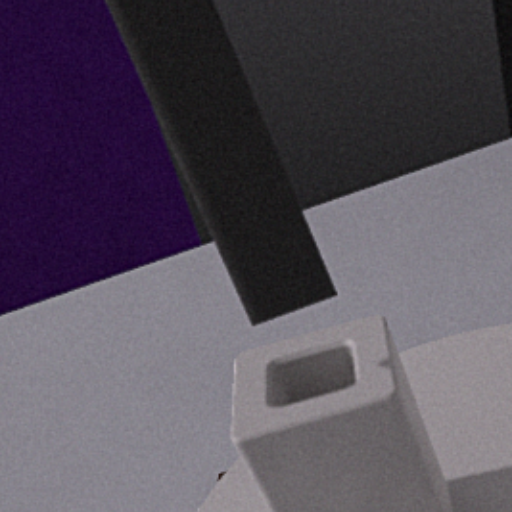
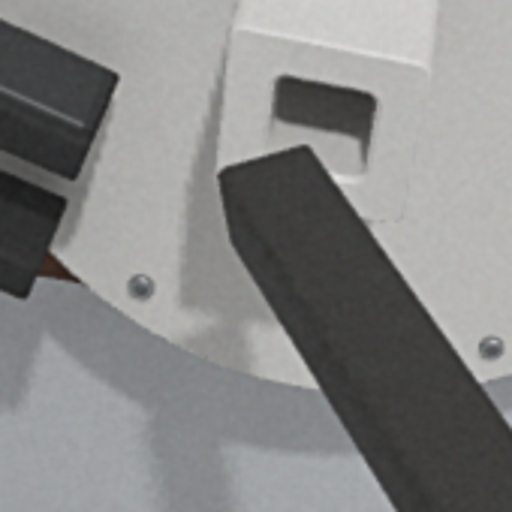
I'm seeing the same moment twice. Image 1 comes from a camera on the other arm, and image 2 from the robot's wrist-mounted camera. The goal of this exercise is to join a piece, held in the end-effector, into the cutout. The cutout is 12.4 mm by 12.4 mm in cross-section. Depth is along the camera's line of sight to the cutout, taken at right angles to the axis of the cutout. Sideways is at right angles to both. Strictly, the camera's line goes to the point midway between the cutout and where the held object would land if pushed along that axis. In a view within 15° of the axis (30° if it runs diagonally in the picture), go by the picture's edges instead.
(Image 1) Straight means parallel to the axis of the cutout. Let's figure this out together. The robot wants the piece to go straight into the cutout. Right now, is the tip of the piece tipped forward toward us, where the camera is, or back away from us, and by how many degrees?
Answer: Forward toward us, 27 degrees.
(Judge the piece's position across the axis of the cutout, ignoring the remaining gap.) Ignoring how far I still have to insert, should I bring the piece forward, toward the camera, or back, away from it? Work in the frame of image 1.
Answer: I should bring it back.
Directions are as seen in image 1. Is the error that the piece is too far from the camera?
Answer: No
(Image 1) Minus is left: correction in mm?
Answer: -1.2 mm
